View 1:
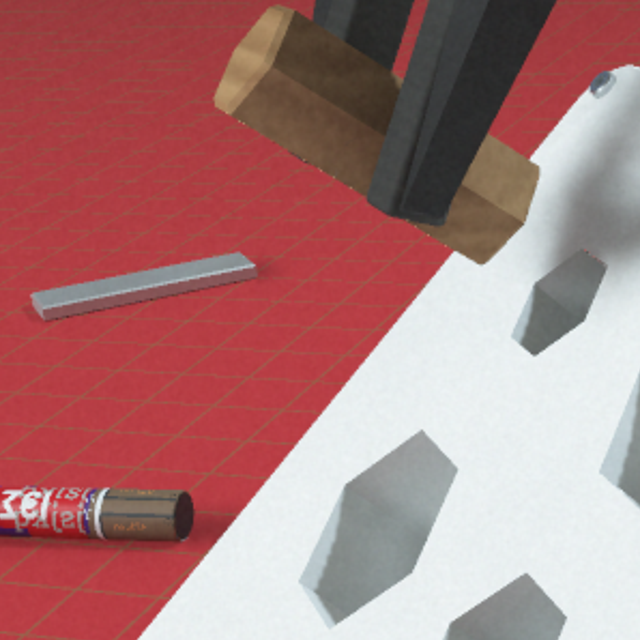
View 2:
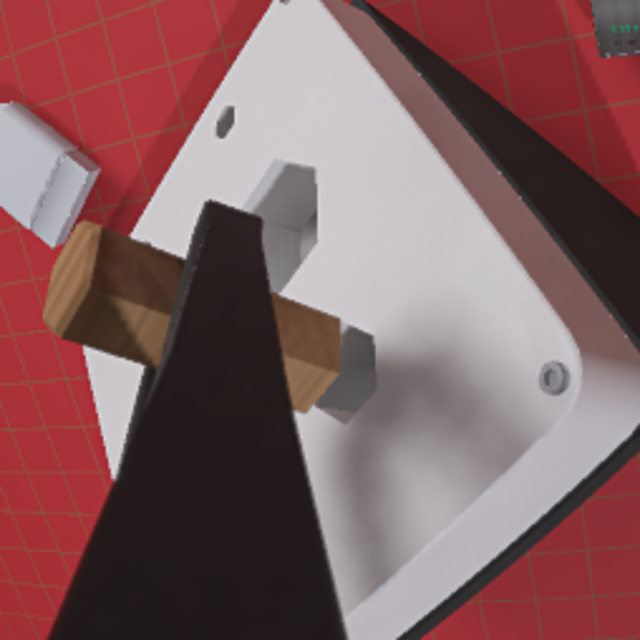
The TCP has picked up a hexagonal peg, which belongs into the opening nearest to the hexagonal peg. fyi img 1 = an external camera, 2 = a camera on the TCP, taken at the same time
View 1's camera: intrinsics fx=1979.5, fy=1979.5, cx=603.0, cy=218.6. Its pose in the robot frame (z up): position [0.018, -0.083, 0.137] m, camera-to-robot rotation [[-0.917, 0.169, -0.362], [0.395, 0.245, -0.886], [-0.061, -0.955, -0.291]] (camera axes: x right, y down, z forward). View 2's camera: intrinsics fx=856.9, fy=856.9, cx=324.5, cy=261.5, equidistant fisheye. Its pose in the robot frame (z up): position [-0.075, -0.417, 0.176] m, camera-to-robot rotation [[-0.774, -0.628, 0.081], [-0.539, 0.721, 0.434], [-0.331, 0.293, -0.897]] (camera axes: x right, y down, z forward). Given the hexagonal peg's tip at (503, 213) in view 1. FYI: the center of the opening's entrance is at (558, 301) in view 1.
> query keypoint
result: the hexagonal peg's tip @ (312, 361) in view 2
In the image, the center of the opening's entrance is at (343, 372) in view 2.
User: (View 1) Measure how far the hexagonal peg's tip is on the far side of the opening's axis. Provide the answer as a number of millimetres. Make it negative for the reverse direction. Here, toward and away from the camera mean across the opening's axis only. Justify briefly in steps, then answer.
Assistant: View 1: leading end at (503, 213), opening at (558, 301)
View 2: leading end at (312, 361), opening at (343, 372)
Let g be the gap along the axis, d the offset away from view 1's camera, and s the offset downward in view 1
s ≈ -4.7 mm
In view 1 it looks 14.2 mm out along the axis: 0.88 g + 0.47 d = 14.2
In view 2 it looks 5.4 mm out along the axis: 0.77 g - 0.44 d + 0.46 s = 5.4
Solving: g = 13.1 mm, d = 5.7 mm
Answer: 5.7

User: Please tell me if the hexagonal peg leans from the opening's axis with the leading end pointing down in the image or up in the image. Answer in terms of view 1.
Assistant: Up

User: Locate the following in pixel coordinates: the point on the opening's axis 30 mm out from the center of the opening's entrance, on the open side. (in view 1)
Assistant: (410, 179)

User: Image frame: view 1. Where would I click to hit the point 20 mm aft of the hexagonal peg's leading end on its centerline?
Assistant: (392, 144)

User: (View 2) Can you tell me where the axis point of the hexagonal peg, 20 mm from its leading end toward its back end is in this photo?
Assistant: (209, 325)

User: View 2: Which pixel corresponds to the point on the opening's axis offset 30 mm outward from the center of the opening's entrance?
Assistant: (202, 346)

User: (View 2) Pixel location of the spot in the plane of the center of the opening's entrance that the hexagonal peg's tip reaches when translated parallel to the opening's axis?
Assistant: (371, 372)

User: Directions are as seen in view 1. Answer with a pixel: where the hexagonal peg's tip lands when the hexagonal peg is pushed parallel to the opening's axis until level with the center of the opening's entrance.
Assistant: (565, 265)

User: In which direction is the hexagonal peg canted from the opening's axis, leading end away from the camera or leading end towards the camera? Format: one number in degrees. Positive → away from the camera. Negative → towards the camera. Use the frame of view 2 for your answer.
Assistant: -4

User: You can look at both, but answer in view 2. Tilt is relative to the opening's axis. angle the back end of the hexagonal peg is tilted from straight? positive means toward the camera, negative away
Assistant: -4°

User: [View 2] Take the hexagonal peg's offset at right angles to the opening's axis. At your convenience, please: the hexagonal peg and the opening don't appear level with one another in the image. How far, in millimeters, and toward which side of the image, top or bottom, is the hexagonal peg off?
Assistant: Toward the top, 0.9 mm
